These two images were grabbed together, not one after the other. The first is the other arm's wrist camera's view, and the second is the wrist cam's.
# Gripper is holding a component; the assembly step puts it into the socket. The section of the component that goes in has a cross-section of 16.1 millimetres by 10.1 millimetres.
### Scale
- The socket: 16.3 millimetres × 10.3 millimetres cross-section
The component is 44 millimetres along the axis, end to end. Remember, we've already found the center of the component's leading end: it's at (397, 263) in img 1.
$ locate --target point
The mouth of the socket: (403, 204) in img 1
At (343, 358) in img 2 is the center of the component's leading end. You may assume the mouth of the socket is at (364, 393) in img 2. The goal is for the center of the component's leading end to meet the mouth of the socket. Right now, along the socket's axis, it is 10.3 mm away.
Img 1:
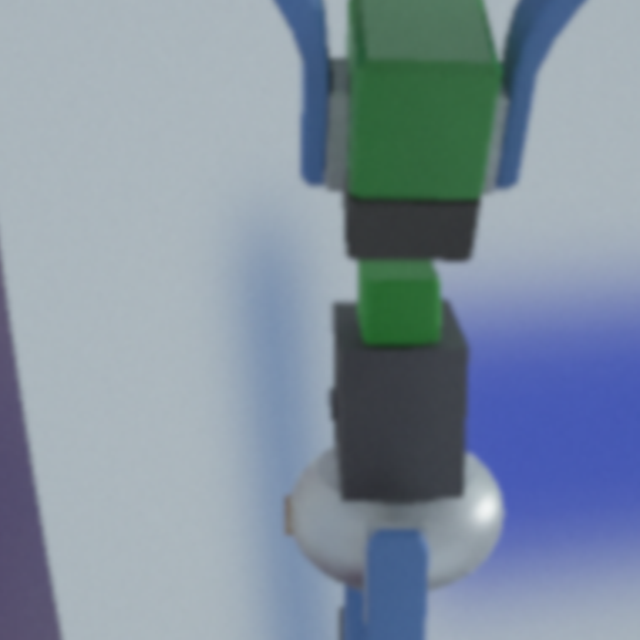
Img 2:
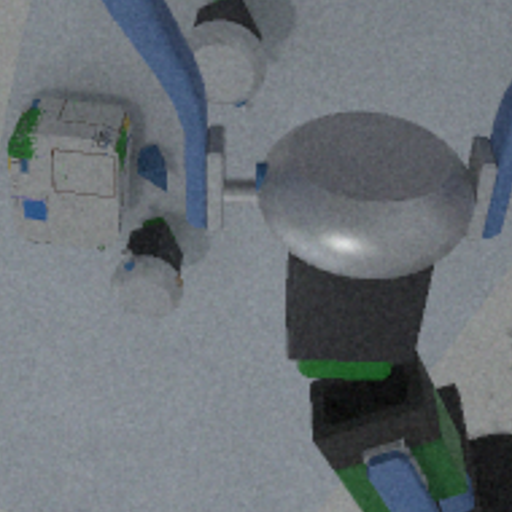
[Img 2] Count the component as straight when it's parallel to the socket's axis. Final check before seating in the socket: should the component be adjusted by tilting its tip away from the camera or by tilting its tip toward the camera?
It should be adjusted by tilting its tip 12° toward the camera.
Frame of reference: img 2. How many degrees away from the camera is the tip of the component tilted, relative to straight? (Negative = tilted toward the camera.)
12°
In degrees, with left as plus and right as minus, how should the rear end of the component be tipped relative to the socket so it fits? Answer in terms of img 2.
+26°
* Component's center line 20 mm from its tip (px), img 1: (396, 402)
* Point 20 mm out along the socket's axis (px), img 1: (391, 313)
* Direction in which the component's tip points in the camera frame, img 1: [-0.03, -0.93, -0.36]
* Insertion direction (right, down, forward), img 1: [0.00, -0.66, -0.75]
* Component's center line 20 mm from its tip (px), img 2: (354, 274)
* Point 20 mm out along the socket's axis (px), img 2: (321, 322)
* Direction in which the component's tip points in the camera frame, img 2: [-0.01, 0.66, 0.75]
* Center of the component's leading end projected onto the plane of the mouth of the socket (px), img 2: (364, 393)
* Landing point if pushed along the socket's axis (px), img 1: (403, 204)
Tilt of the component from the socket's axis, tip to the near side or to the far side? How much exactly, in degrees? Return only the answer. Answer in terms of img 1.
27° to the far side
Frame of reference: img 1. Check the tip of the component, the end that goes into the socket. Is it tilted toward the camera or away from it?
Away from it
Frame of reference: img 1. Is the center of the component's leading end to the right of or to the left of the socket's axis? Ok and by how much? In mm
0 mm
